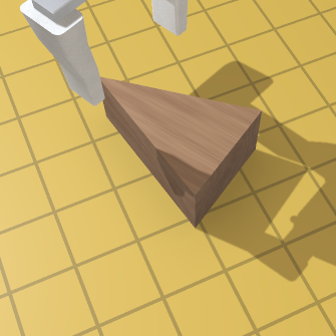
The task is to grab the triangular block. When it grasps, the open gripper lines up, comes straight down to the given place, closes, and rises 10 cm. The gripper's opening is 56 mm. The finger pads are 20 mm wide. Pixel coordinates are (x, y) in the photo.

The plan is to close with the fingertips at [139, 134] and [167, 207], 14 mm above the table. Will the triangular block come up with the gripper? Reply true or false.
false
